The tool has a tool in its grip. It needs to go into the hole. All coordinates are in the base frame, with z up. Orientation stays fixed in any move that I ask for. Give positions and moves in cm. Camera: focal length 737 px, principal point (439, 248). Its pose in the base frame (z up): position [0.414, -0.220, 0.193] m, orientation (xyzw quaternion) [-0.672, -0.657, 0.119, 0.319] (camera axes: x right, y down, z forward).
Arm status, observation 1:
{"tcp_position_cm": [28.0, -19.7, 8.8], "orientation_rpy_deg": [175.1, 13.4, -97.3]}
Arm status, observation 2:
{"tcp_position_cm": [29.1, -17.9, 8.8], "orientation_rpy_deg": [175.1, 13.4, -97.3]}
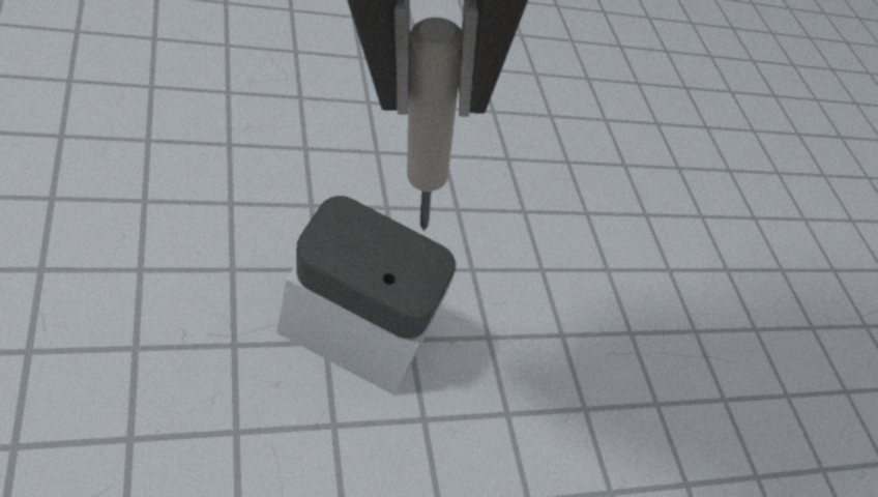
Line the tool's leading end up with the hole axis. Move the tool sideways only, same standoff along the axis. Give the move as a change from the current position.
[-0.3, -0.5, 0.0]

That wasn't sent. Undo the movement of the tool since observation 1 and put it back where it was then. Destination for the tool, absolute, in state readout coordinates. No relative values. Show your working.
Now at [29.1, -17.9, 8.8]
Move by [-1.1, -1.8, 0.0]
x: 29.1 - 1.1 = 28.0
y: -17.9 - 1.8 = -19.7
z: 8.8 + 0.0 = 8.8
Answer: [28.0, -19.7, 8.8]
